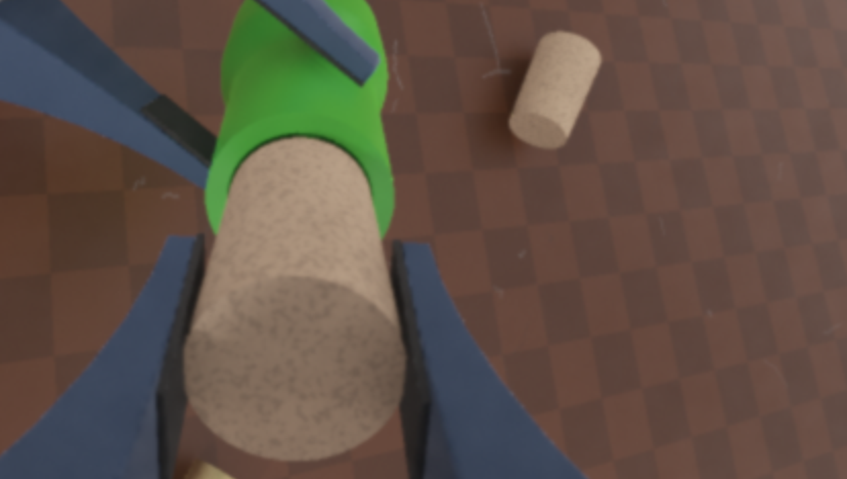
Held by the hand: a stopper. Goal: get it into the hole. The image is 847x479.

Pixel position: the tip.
(299, 203)
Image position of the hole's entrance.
(299, 200)
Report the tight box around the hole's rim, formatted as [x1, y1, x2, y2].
[226, 132, 373, 263]
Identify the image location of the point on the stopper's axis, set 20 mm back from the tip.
(297, 274)
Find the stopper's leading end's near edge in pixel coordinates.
(301, 138)
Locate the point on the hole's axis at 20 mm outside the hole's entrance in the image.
(297, 267)
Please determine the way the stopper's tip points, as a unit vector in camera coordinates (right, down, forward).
[0.00, -0.34, 0.94]
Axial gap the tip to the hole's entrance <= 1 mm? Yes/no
no
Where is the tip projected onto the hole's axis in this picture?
(299, 215)
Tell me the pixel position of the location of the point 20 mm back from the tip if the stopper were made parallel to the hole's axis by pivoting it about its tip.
(297, 274)
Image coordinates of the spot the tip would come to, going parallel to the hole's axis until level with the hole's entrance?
(300, 188)
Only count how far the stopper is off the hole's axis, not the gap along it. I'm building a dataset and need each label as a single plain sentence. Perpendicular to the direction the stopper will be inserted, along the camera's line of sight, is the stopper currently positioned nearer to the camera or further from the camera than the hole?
It is positioned nearer to the camera.
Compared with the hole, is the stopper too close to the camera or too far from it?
Too close
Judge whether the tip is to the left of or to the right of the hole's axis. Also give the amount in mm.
0.0 mm
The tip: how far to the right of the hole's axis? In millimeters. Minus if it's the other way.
0.0
